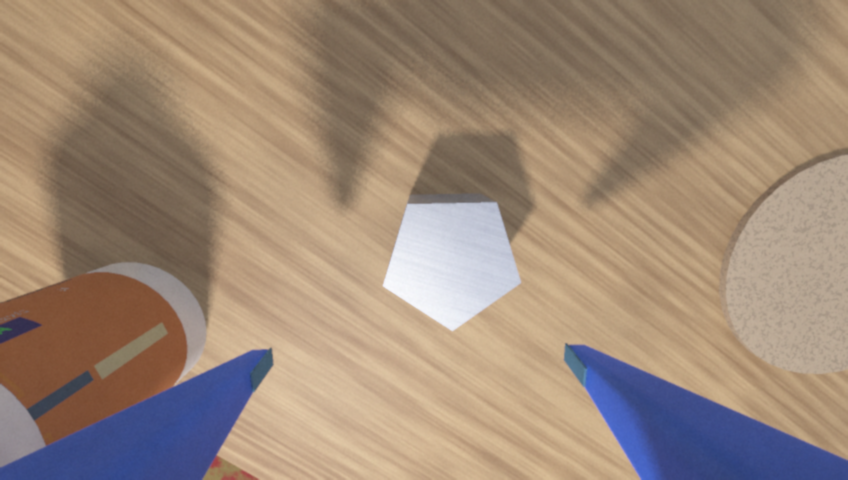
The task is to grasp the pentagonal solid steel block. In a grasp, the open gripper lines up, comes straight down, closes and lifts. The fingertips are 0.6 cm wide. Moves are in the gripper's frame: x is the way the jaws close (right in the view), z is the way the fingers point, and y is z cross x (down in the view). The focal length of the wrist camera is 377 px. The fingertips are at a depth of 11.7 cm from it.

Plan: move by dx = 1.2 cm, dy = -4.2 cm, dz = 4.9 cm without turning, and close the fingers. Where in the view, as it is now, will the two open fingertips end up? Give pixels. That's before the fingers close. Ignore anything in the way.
(337, 200) and (554, 198)

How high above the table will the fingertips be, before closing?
0.9 cm

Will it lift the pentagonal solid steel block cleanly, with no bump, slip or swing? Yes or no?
Yes

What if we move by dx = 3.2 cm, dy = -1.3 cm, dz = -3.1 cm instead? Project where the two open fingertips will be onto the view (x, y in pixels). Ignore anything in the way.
(360, 372) and (762, 366)

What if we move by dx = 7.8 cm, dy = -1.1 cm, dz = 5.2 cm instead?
(494, 269) and (697, 266)
